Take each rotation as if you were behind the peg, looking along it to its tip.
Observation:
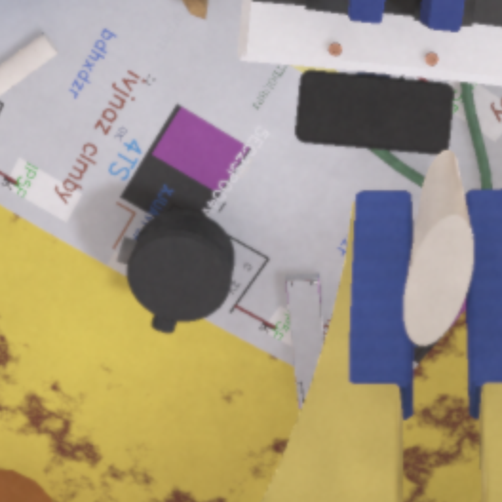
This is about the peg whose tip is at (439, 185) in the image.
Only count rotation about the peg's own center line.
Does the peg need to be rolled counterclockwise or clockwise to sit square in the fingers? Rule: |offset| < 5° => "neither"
Counterclockwise
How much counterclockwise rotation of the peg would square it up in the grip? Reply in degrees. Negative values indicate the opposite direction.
+17
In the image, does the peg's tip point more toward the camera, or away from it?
Away
